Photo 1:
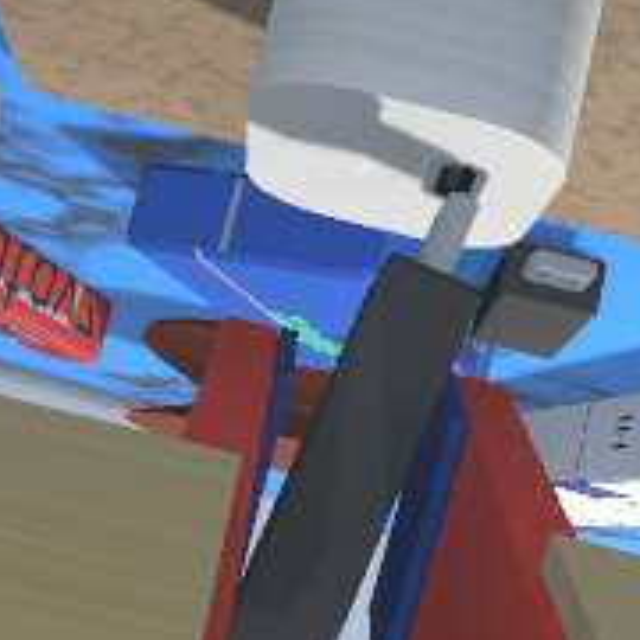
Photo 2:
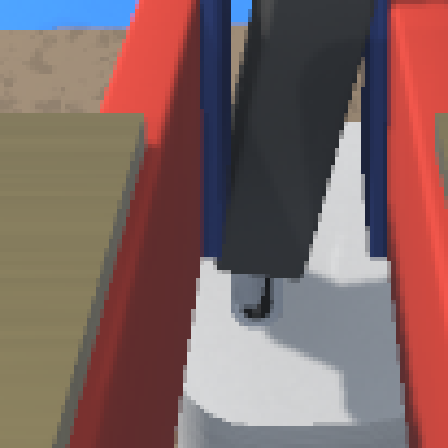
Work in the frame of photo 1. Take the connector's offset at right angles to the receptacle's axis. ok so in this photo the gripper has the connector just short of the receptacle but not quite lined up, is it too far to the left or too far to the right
too far to the right

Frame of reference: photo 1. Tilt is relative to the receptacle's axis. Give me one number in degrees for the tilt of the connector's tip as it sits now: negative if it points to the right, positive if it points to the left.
-10°
